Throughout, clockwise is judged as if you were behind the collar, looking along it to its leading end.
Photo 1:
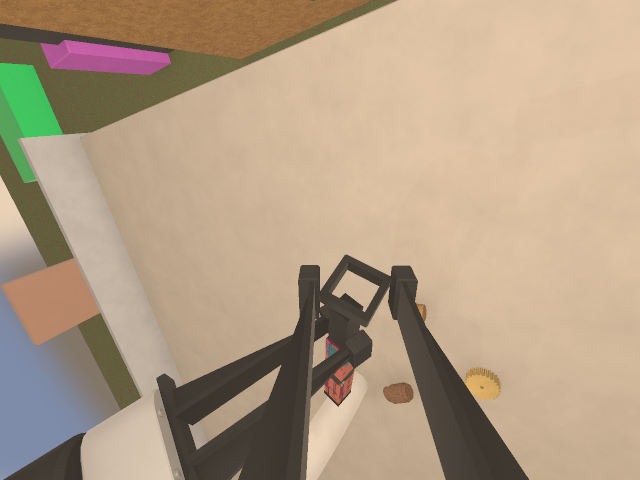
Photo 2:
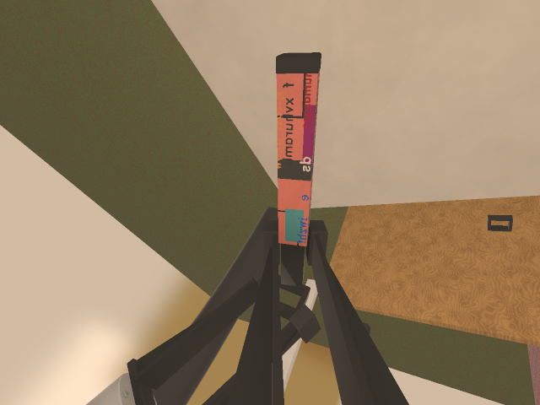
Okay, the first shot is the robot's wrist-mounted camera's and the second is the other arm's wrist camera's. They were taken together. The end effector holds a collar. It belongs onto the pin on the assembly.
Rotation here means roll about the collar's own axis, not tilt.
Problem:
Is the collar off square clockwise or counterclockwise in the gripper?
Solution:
Clockwise

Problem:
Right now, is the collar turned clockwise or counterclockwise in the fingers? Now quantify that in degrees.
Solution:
Clockwise, 31°
